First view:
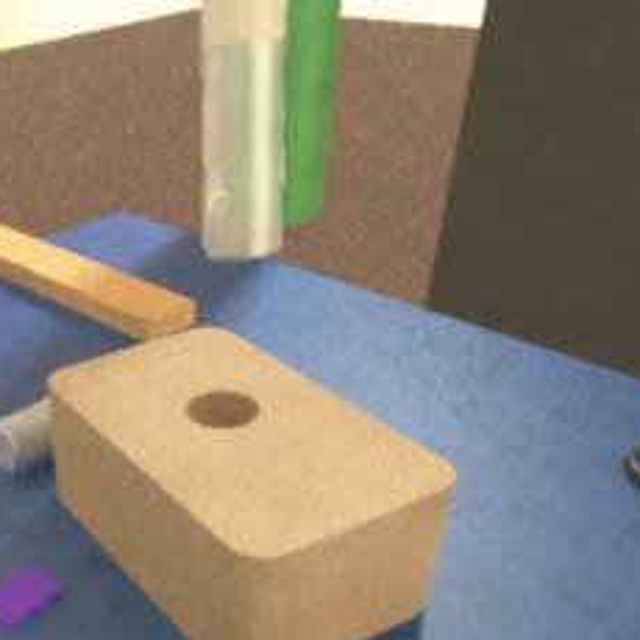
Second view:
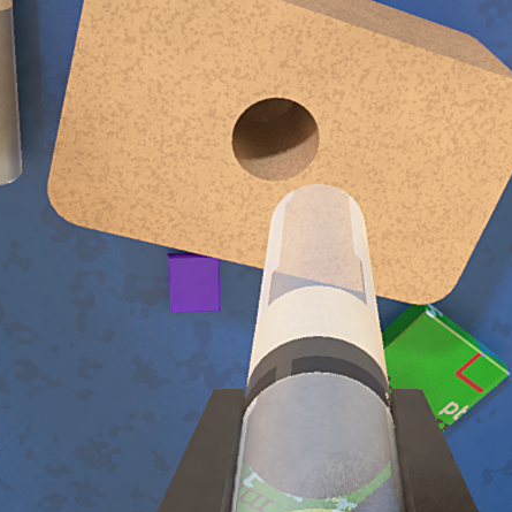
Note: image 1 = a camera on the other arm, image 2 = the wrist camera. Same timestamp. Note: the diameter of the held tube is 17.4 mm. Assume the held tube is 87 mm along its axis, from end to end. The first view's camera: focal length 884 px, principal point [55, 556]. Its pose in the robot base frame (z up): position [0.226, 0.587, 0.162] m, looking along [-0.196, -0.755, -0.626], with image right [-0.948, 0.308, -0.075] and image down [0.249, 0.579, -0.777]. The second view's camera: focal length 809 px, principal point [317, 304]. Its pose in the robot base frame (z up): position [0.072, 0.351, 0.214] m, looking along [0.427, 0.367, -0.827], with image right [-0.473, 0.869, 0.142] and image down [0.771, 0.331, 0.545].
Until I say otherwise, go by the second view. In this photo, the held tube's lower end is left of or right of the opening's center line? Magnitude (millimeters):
right, 3 mm
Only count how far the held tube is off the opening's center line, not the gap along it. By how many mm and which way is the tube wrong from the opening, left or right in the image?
3 mm right
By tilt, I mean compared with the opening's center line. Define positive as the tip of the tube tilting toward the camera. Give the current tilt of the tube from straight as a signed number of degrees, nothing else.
-8.4
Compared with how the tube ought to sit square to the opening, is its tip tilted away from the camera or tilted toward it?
Away from the camera
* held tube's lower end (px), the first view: [242, 253]
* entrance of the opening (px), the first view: [222, 409]
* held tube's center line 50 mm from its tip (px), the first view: [243, 6]
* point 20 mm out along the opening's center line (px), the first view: [225, 340]
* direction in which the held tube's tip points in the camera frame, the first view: [0.10, 0.88, 0.47]
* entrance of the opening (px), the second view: [275, 140]
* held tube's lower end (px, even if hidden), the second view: [317, 227]
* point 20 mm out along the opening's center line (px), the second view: [285, 176]
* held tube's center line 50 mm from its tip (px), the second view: [317, 369]
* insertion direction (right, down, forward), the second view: [-0.14, -0.54, 0.83]
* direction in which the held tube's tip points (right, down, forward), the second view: [0.00, -0.45, 0.89]
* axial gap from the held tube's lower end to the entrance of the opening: 43 mm
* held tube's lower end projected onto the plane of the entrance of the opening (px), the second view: [291, 139]
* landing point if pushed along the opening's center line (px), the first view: [233, 413]
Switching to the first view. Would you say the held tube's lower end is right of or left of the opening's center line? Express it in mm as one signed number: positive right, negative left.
+3
